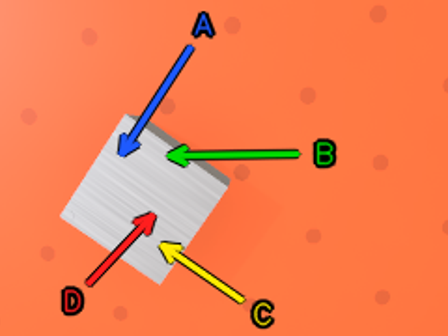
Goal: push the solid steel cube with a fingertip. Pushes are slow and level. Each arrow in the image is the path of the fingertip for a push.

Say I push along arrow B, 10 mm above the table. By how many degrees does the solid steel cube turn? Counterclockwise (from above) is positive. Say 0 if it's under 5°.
20
